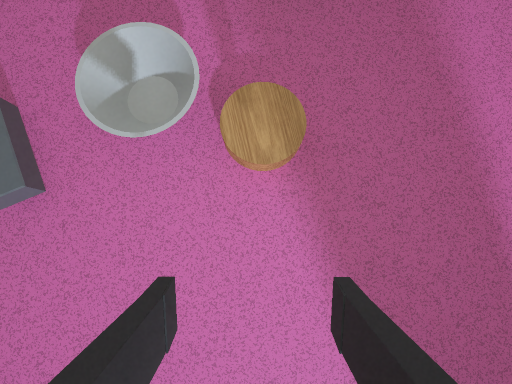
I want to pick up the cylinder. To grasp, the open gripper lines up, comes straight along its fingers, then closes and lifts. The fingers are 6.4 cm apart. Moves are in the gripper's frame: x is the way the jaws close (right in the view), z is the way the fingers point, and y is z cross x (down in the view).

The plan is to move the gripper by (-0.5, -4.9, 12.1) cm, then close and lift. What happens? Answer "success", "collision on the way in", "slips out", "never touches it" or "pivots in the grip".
collision on the way in

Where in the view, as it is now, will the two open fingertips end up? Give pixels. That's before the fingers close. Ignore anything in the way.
(206, 158) and (289, 159)

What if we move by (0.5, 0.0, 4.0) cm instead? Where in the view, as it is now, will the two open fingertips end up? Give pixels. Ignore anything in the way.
(203, 262) and (321, 263)

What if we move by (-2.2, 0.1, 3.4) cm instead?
(151, 269) and (274, 269)

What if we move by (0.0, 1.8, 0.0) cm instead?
(178, 342) and (329, 342)

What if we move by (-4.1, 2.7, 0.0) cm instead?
(83, 360) and (233, 360)
